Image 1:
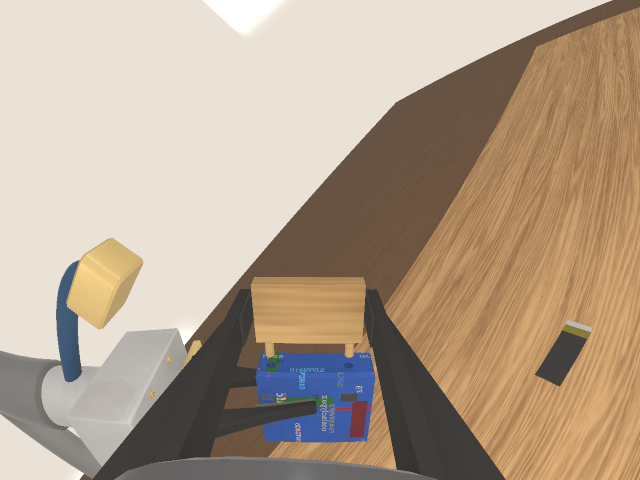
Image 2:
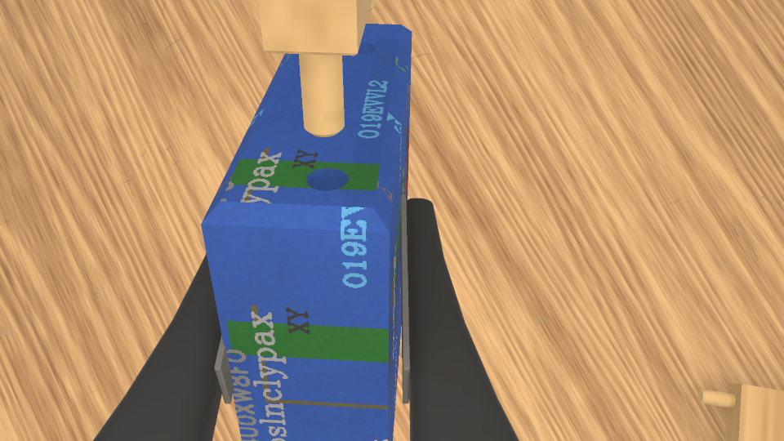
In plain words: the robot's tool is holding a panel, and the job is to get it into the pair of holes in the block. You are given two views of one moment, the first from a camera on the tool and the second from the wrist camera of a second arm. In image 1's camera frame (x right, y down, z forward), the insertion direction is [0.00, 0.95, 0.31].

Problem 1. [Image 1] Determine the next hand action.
It's lined up and straight, so push it straight in.
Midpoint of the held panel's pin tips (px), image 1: (309, 356)
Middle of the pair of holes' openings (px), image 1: (309, 365)
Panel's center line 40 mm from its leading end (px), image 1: (308, 289)
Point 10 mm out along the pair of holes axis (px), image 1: (309, 351)
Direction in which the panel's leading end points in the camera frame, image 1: [0.00, 0.95, 0.31]
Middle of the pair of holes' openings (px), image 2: (347, 102)
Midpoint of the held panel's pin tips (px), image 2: (345, 58)
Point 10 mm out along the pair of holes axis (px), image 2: (345, 35)
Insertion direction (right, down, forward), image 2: [-0.01, 0.81, 0.58]
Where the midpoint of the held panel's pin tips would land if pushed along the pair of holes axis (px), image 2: (347, 102)
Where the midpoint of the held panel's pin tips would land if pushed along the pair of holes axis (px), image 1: (309, 365)
